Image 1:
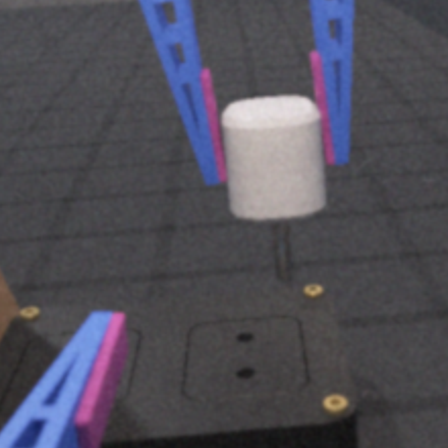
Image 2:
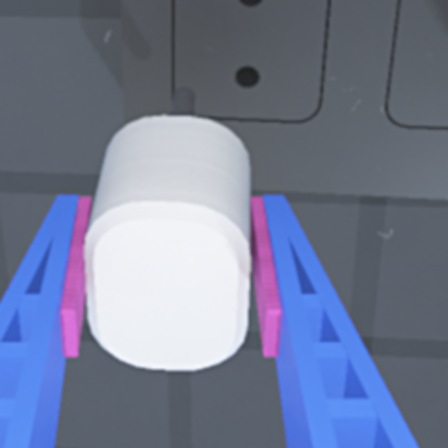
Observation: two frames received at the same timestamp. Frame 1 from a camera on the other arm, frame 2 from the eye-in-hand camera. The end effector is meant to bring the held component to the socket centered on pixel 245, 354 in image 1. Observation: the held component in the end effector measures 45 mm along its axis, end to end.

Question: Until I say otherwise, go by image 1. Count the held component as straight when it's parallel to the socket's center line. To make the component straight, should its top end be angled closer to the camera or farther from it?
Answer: It should be angled closer to the camera.

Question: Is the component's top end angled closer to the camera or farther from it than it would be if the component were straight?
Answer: It's angled farther from the camera.

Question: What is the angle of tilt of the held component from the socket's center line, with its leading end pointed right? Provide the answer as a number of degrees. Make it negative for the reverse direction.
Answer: 1

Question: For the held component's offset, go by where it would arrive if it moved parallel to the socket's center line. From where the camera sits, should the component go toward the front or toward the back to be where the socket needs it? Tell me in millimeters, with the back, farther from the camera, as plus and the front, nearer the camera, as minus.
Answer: -14 mm

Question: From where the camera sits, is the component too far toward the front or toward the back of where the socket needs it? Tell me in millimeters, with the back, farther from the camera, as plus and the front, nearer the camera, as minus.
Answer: +14 mm

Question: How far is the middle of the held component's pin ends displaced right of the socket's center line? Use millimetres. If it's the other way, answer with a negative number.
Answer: 12

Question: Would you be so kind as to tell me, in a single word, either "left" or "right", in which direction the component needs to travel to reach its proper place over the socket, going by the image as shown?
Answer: left
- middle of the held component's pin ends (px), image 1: [282, 267]
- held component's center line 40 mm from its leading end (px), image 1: [271, 127]
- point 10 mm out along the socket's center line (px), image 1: [242, 322]
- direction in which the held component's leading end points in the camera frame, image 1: [0.07, 0.96, 0.28]
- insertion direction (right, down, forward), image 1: [0.05, 0.94, 0.34]
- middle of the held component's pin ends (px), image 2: [184, 135]
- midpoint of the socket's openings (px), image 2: [249, 36]
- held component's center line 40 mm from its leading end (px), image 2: [168, 273]
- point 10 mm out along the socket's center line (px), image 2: [248, 56]
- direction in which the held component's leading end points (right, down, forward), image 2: [0.08, -0.50, 0.86]
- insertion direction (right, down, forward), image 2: [0.09, -0.44, 0.89]
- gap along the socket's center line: 19 mm
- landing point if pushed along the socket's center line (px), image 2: [191, 92]
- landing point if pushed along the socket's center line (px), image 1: [286, 326]

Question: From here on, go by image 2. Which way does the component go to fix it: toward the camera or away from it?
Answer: Toward the camera, 14 mm.

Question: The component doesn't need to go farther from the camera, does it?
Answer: No, it doesn't.
